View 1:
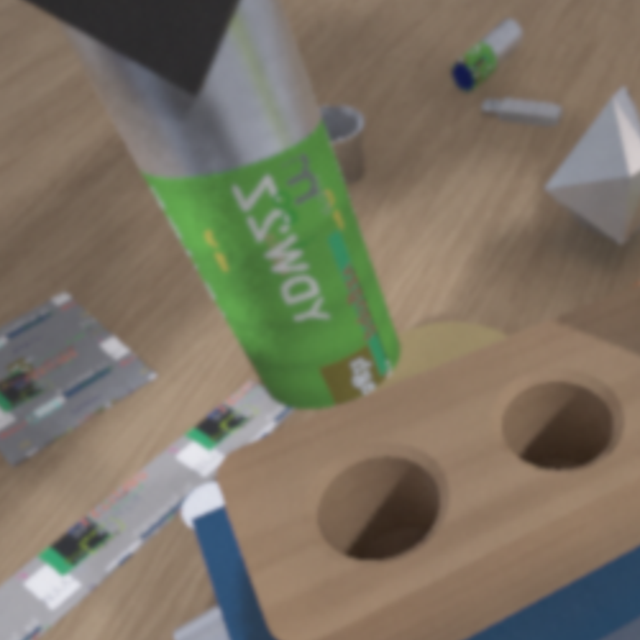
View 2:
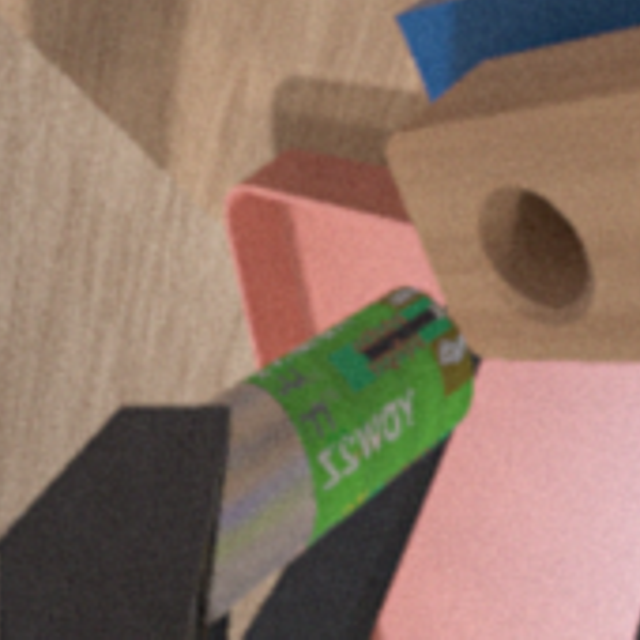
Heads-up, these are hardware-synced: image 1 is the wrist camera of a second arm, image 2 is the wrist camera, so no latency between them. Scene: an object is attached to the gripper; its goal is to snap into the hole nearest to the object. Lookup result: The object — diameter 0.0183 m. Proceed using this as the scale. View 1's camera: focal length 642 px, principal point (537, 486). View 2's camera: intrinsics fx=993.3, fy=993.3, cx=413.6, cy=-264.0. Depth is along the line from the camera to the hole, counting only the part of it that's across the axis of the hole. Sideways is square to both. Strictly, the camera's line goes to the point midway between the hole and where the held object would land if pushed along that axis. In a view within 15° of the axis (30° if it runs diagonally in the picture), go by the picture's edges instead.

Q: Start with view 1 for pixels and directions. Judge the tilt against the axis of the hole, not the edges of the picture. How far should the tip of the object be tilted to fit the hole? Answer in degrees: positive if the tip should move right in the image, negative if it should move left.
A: -2°
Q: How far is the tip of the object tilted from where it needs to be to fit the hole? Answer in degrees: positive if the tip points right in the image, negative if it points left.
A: +2°
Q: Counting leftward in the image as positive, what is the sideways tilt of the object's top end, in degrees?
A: 2°
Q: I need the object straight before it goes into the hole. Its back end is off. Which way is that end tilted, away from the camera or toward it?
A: Away from the camera.
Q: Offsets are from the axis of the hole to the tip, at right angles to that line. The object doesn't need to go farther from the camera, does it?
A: No, it doesn't.
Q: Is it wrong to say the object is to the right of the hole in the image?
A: No
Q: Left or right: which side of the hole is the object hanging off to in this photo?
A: right
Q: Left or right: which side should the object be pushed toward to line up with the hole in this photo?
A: left
